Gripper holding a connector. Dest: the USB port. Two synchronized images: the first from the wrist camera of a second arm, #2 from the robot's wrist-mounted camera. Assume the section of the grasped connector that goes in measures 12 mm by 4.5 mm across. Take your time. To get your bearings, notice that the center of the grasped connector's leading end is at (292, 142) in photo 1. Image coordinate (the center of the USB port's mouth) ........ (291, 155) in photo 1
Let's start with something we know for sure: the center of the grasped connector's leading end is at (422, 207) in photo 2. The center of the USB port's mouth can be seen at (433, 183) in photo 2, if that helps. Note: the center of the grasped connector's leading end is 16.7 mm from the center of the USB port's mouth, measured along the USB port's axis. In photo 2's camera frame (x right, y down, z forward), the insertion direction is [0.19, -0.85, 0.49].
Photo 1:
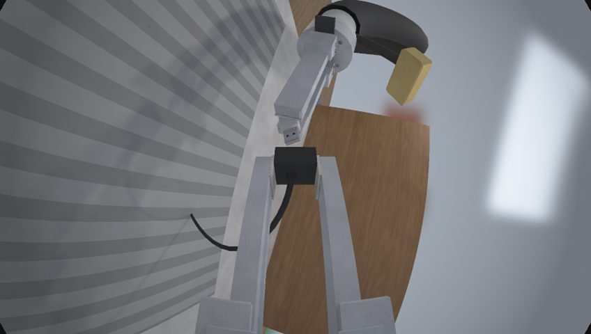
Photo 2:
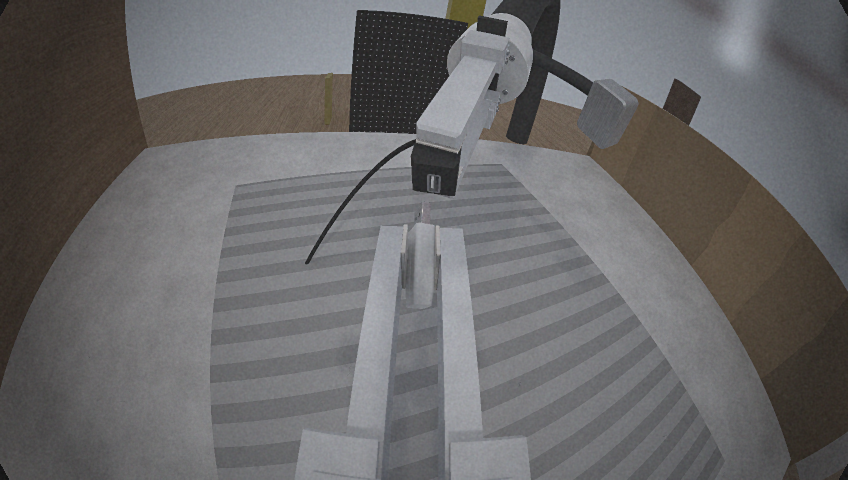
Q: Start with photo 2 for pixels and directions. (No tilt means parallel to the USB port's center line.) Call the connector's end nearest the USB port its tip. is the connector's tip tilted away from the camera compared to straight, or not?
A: no
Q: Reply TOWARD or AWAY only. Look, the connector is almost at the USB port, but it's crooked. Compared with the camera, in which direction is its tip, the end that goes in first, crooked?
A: TOWARD
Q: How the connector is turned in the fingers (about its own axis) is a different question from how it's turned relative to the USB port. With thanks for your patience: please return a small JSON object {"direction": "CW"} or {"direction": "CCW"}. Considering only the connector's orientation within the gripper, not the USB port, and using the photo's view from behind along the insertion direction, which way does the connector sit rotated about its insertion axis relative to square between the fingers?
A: {"direction": "CW"}
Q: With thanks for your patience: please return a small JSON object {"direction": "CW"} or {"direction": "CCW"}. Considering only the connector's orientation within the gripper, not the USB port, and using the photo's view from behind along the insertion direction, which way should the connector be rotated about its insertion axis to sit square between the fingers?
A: {"direction": "CCW"}
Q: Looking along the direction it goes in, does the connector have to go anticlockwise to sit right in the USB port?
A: Yes
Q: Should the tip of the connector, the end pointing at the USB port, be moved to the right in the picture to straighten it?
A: Yes
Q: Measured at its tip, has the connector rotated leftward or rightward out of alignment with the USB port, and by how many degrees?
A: Leftward, 9.9°
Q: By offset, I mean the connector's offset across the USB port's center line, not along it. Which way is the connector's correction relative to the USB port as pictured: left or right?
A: Right
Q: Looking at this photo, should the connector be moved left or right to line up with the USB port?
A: It should be moved right.
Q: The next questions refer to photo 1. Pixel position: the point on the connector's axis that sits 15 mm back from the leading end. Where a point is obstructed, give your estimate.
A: (290, 127)
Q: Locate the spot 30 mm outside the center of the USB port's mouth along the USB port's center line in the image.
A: (292, 127)
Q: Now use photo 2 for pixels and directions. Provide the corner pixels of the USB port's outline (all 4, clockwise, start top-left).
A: (429, 175), (438, 176), (438, 191), (429, 190)
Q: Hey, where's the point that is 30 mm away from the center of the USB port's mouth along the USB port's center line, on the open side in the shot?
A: (423, 231)
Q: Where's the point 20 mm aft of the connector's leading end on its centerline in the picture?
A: (421, 244)
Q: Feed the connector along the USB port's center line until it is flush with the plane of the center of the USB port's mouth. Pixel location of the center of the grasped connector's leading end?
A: (428, 182)
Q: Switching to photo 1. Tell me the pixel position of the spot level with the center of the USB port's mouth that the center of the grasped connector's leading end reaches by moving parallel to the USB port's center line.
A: (292, 158)
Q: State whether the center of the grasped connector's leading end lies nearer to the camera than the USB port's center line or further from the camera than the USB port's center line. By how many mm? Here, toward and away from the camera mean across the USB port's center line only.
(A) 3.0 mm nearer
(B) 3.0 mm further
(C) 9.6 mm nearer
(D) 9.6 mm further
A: B
